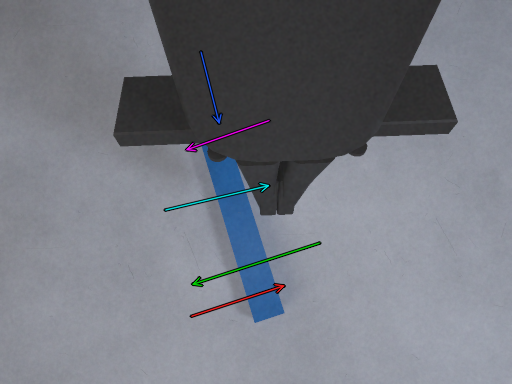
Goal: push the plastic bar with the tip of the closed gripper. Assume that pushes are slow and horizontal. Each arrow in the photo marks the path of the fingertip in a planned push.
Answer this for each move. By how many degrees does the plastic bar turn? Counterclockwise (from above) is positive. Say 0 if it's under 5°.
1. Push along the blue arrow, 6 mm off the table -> 0
